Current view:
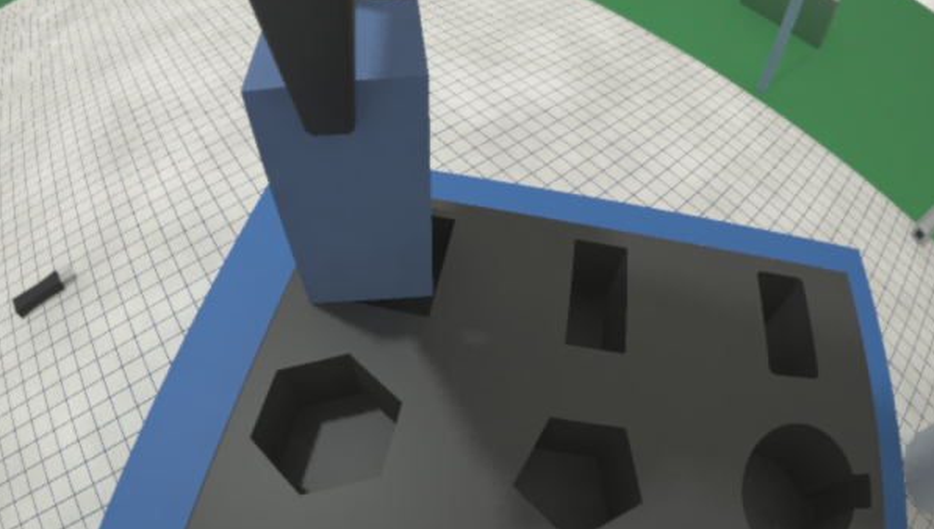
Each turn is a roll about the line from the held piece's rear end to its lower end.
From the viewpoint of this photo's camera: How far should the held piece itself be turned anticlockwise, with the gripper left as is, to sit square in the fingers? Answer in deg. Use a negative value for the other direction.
-3.4
